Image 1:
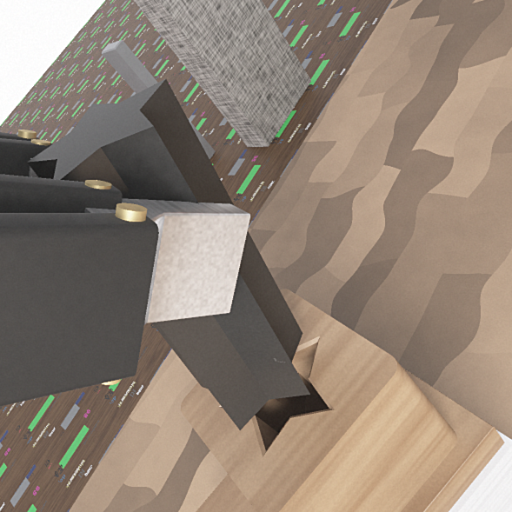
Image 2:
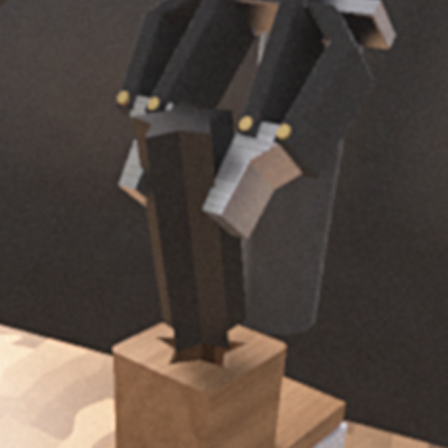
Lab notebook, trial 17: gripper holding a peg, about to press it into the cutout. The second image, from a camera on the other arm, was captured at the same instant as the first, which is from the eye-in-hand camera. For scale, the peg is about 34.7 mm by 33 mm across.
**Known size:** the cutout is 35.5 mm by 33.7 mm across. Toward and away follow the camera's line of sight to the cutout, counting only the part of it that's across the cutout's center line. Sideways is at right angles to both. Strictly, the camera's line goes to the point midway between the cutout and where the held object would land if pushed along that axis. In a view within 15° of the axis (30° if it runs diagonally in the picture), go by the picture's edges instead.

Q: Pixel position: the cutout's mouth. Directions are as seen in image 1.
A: (275,387)

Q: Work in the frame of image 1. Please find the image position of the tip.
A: (257,373)

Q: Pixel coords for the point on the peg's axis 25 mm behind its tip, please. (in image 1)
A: (222,319)

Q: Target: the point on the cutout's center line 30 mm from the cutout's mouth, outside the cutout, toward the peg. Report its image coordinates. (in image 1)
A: (219,339)

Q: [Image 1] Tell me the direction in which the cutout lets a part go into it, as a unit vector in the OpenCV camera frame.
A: [0.60, 0.57, 0.56]

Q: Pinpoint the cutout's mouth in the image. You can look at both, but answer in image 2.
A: (200,347)

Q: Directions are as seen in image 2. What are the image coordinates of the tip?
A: (204,329)

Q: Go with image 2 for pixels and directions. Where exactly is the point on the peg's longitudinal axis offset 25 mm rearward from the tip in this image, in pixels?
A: (198,276)

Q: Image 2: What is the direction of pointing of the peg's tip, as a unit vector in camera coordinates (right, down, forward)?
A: [0.07, 0.75, 0.65]

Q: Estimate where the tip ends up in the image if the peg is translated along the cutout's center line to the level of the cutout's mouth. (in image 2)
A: (203,347)

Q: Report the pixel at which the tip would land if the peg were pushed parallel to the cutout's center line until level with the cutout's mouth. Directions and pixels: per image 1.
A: (272,386)

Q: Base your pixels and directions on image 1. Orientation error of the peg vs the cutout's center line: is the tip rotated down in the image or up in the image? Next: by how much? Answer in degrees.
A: 11.0° down

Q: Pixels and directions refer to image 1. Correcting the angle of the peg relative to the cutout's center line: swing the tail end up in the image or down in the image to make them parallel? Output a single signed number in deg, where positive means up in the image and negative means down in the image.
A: -11.0

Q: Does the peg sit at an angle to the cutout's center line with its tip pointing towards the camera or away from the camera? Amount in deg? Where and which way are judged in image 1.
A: 1.3° away

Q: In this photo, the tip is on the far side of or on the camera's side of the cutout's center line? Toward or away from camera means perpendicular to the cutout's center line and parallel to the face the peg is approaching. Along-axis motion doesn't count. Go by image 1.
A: Far side

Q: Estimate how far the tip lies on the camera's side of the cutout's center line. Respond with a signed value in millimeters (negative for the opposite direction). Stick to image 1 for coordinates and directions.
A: -1.2

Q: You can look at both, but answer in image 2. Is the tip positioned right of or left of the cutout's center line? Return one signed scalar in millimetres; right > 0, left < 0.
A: +1.2

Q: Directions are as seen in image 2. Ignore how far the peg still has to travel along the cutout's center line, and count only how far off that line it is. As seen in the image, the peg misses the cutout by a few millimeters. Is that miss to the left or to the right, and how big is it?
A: To the right, 1.2 mm
